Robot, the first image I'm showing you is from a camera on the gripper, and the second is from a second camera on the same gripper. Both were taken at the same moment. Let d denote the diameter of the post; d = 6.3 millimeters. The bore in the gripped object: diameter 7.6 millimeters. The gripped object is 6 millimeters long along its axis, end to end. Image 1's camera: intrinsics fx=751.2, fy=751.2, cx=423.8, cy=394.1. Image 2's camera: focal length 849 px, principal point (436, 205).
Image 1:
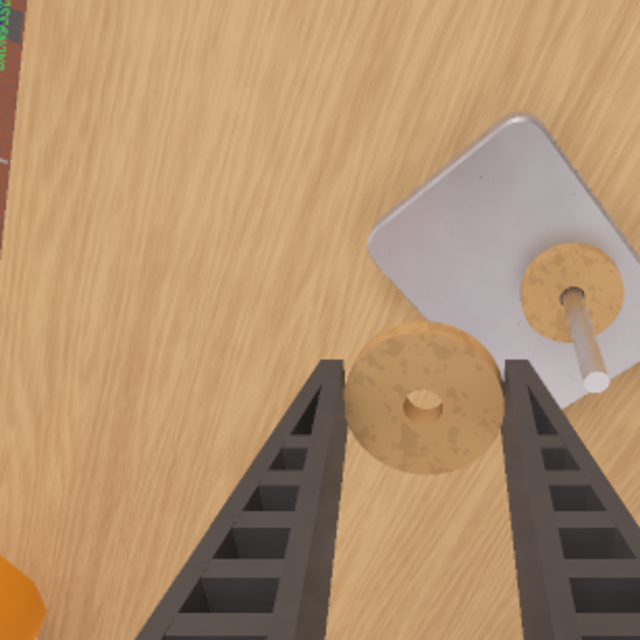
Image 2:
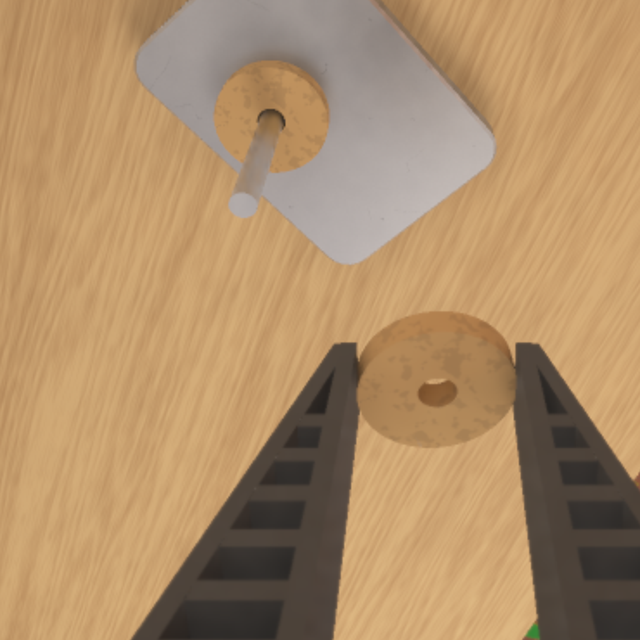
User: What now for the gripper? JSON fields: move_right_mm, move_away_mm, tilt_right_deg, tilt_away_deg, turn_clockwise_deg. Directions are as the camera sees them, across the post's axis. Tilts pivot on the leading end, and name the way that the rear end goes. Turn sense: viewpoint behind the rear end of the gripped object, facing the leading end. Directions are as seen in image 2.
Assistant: {"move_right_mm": -43.1, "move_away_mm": -12.0, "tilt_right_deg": -3, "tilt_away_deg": -5, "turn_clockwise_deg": 0}
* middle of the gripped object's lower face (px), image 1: (425, 392)
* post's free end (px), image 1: (596, 382)
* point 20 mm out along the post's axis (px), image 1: (610, 429)
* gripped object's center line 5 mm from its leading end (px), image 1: (423, 404)
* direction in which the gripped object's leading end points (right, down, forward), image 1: [0.09, -0.47, 0.88]
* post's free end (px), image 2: (243, 205)
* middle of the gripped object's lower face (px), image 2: (434, 369)
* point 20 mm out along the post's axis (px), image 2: (226, 253)
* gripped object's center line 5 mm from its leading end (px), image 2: (437, 388)
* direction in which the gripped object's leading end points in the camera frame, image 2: [-0.09, -0.55, 0.83]
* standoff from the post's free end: 34.9 mm
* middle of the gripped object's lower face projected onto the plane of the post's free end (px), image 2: (429, 272)
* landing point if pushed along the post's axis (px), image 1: (431, 311)
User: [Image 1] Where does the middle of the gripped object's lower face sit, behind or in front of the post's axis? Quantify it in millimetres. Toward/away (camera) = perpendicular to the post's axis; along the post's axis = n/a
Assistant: 25.3 mm in front
